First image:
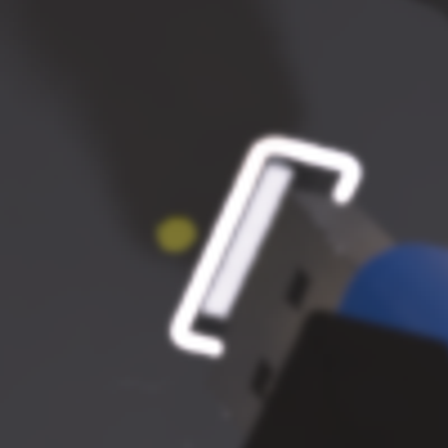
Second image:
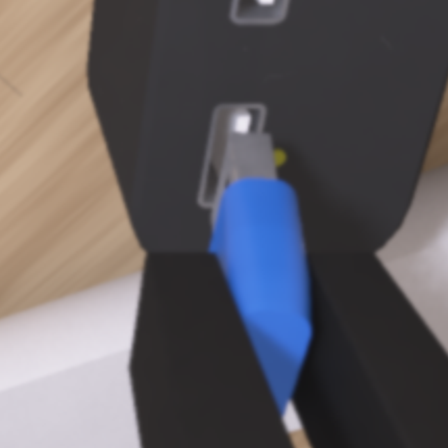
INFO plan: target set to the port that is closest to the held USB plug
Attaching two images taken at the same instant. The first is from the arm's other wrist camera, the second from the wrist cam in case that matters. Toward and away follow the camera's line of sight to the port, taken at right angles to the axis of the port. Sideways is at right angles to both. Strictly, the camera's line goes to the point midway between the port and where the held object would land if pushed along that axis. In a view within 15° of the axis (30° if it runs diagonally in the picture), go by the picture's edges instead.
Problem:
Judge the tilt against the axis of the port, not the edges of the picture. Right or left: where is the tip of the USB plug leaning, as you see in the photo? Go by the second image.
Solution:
right
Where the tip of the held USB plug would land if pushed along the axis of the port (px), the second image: (231, 157)
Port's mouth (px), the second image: (231, 156)
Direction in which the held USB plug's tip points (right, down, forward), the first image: [-0.18, -0.52, 0.84]
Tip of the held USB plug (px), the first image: (278, 293)
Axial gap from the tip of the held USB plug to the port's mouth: 4 mm

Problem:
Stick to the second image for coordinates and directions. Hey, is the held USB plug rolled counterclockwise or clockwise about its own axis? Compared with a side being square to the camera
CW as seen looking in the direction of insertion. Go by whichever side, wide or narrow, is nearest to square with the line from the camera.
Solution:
Clockwise
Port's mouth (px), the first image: (263, 253)
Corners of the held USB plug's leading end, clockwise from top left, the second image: (229, 129), (271, 132), (250, 219), (210, 216)

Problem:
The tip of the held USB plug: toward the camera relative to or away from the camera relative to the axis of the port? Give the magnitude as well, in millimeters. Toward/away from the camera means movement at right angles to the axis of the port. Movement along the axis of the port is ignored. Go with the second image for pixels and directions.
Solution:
0 mm
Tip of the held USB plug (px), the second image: (240, 175)
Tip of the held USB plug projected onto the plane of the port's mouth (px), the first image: (263, 252)
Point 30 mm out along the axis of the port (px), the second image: (302, 303)

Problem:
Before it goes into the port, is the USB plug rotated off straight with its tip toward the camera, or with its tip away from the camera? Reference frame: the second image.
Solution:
It's rotated with its tip toward the camera.

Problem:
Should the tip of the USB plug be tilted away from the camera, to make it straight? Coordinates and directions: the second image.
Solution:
Yes

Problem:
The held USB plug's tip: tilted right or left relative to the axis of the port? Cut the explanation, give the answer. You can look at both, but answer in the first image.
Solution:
Left

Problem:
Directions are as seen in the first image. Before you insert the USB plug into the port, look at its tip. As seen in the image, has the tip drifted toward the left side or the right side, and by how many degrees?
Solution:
The left side, 11 degrees
